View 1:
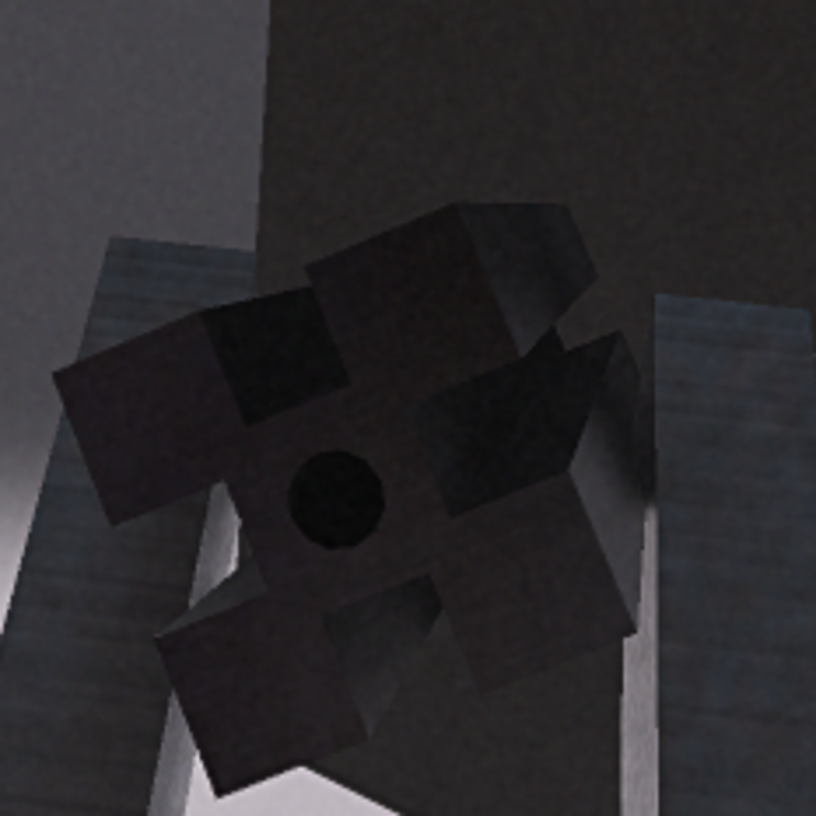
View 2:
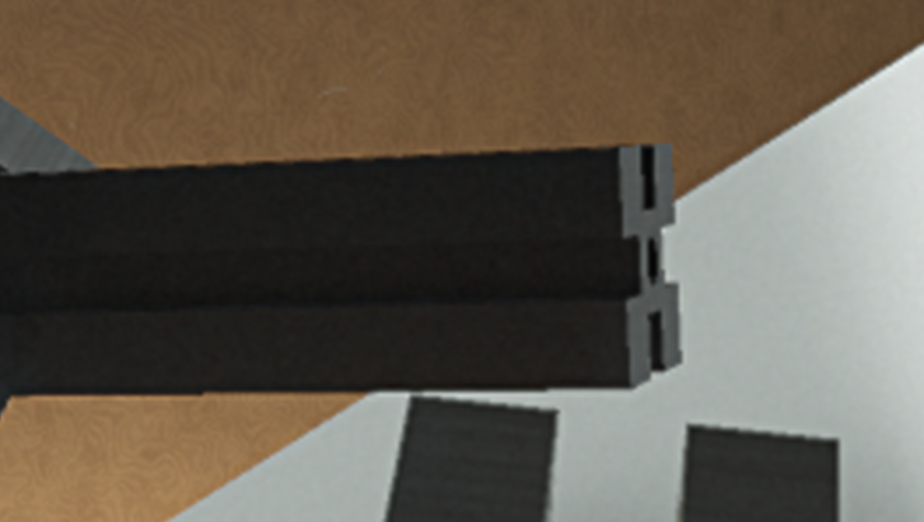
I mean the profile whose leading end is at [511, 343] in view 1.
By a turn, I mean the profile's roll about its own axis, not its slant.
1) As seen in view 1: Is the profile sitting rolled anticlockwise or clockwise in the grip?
anticlockwise
